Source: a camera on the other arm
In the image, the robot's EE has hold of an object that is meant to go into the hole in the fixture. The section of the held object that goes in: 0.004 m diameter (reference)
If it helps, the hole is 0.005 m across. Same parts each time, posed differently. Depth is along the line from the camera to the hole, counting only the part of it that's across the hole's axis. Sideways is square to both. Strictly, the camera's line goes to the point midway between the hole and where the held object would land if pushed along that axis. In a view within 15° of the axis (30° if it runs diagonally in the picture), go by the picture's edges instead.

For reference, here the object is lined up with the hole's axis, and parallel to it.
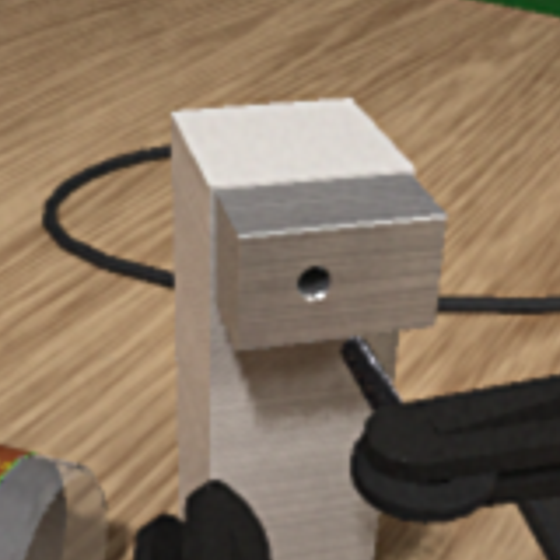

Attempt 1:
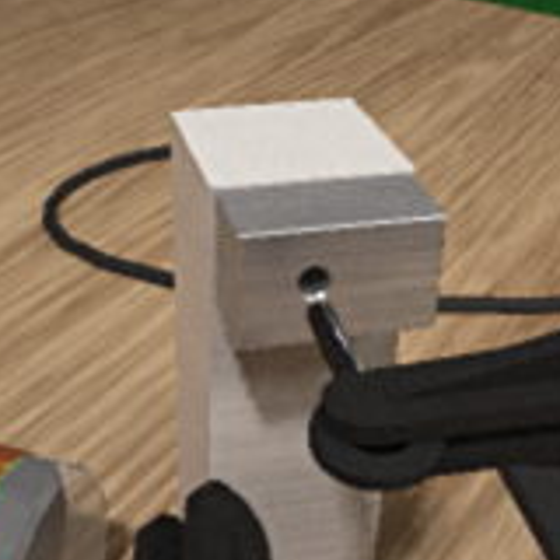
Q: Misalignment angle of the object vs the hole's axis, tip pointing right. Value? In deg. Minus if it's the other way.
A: 3
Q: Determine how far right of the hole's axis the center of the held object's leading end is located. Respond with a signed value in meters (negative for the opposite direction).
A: -0.002

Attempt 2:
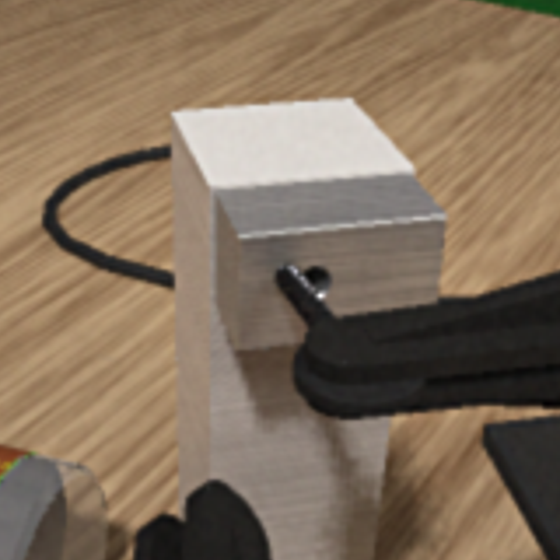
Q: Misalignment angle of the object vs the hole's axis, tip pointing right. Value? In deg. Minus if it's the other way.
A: -5
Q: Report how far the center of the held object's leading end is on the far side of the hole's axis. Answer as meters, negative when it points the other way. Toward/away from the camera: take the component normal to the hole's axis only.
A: -0.004
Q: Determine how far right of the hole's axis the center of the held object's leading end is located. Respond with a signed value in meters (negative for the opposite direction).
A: -0.003

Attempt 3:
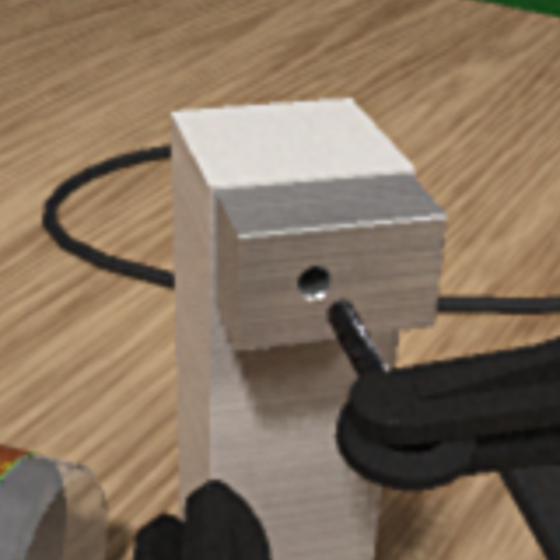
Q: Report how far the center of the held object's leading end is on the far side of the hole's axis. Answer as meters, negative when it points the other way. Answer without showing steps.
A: -0.002

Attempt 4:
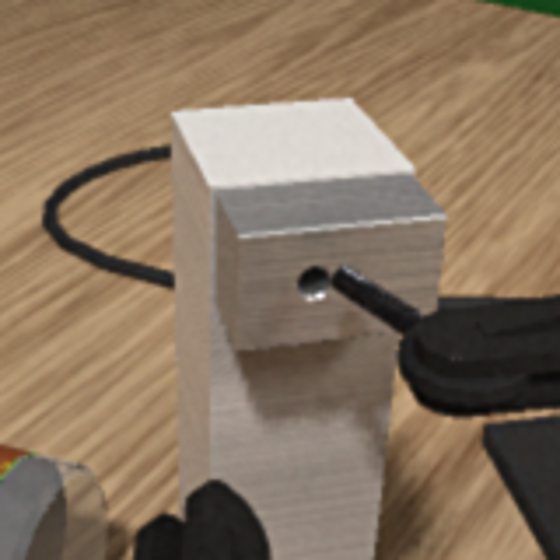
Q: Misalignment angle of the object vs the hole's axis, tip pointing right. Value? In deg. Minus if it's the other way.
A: -17
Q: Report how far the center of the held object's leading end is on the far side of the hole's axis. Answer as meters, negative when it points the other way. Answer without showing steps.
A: -0.003
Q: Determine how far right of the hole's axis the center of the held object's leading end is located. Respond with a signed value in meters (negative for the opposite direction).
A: 0.004

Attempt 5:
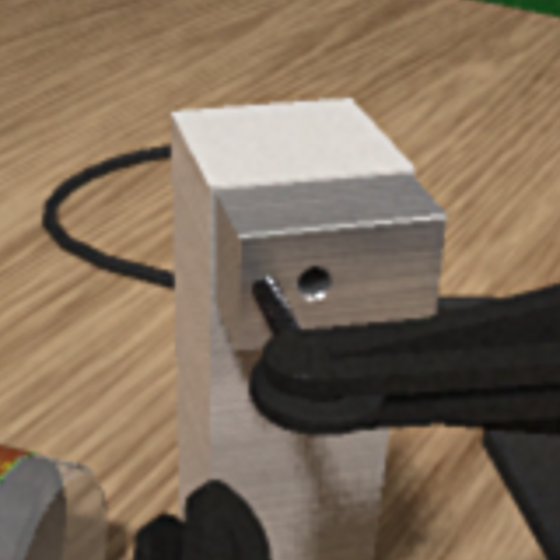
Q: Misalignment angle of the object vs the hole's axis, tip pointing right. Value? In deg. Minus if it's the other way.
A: 0
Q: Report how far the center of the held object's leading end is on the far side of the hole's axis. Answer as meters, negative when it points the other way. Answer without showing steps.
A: -0.004
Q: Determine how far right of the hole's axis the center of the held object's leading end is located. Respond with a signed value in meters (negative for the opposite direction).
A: -0.007

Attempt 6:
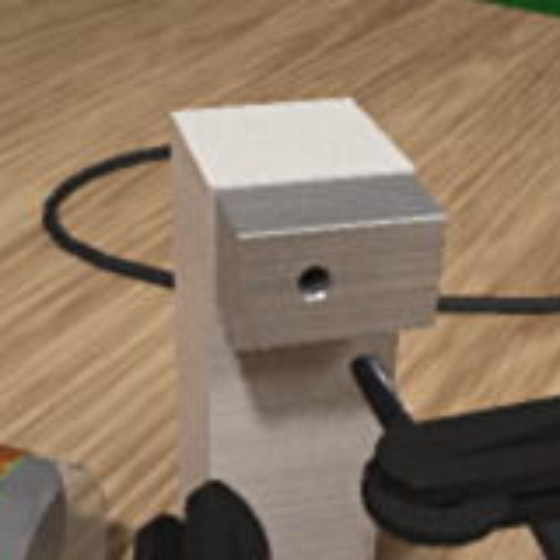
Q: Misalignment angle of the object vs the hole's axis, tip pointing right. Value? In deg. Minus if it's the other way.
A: 0
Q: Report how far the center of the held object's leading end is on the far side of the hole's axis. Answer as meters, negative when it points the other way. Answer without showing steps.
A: 0.000

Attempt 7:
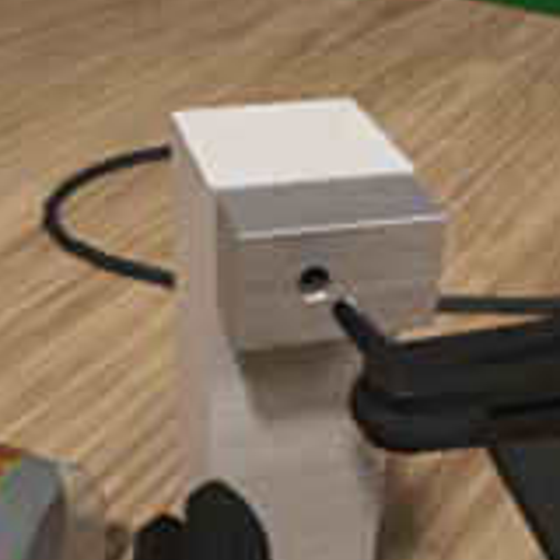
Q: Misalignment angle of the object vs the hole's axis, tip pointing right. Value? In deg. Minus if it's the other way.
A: -4
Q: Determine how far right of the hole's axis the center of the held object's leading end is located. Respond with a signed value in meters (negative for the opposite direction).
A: 0.002
